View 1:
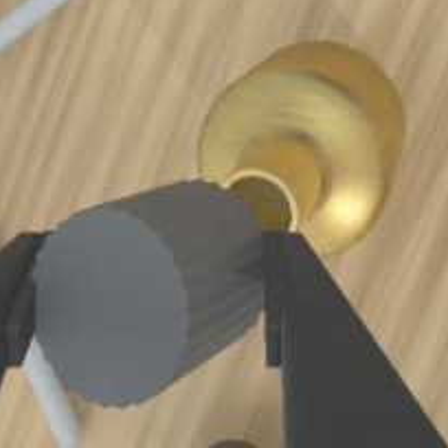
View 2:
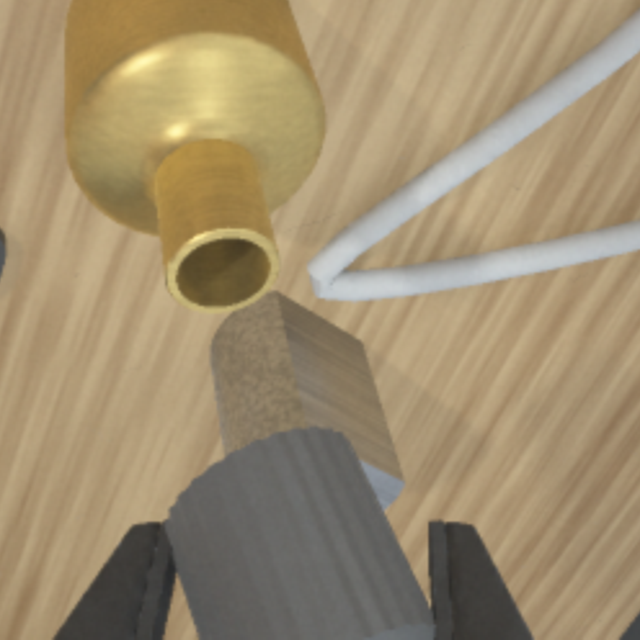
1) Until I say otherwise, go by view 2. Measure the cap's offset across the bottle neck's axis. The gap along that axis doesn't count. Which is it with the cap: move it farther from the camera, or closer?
Move it closer to the camera, 4 mm.
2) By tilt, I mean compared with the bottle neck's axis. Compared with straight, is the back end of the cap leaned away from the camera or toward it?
Away from the camera
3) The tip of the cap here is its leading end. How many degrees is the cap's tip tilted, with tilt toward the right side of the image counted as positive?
-11°
